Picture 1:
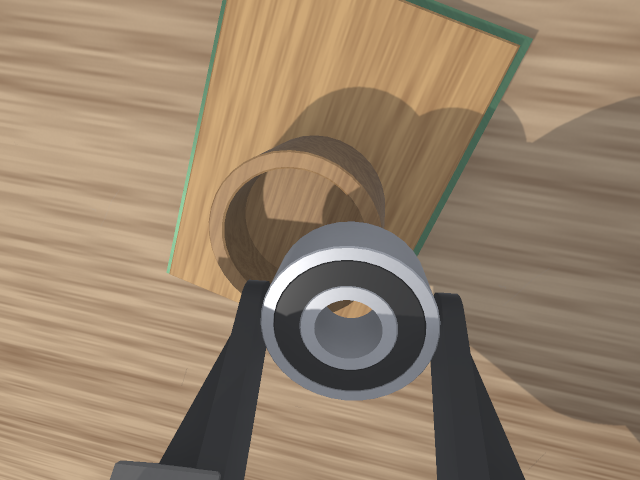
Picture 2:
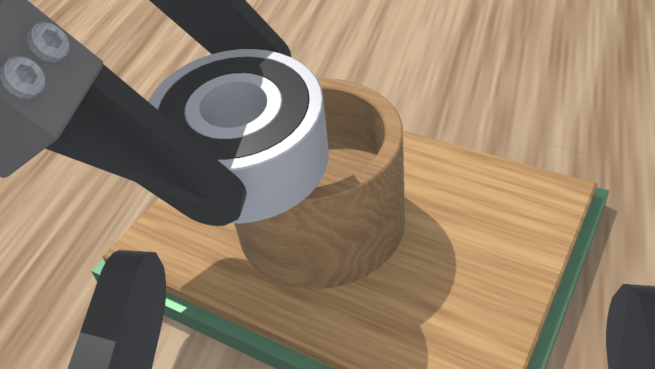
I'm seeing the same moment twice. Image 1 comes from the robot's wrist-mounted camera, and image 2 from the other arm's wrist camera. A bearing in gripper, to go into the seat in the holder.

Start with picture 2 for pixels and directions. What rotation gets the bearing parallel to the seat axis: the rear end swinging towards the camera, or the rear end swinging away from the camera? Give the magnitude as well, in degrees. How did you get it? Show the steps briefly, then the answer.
If it were straight, the bearing would be seen about 50° from end-on
It's seen about 45° from end-on
Its rear end leans 50 - 45 = 5° towards the camera, so its leading end points away from the camera
Final answer: 5° away

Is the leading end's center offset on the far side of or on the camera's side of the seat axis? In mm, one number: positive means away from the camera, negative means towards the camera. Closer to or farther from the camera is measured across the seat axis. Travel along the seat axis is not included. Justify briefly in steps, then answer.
Picture 2: leading end at (246, 158), seat at (307, 132)
Picture 1: leading end at (350, 293), seat at (292, 241)
Let g be the gap along the axis, d the offset away from picture 2's camera, and s the offset to the right in picture 2
s ≈ -14.8 mm
In picture 2 it looks -3.4 mm out along the axis: 0.77 g + 0.63 d + 0.04 s = -3.4
In picture 1 it looks 18.4 mm across the axis (right is positive): -0.62 d - 0.78 s = 18.4
Solving: g = 5.4 mm, d = -11.1 mm
Final answer: -11.1

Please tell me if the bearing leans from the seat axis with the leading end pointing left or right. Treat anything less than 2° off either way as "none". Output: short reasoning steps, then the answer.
Leading end at (246, 158)
10 mm back along its center line: (238, 124)
If it were straight, that would be at (237, 122)
The difference has a component of 0.5 px right
At about 4.86 px/mm, that's 0.5 / 4.86 = 0.1 mm
Its rear end leans asin(0.1 / 10) = 1° that way, so its leading end points left
Final answer: none

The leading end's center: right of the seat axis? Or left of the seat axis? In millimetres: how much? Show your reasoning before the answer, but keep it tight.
Leading end at (246, 158), seat at (307, 132)
Gap along the axis ≈ 5.3 mm
Pushed straight in, it lands at (250, 175)
Its miss has a component of 64.3 px left
Scale that way ≈ 4.36 px/mm
Offset = 64.3 / 4.36 = 14.7 mm
Final answer: 14.7 mm left
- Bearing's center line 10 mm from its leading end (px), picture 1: (348, 315)
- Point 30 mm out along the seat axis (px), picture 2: (290, 20)
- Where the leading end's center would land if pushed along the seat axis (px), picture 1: (352, 282)
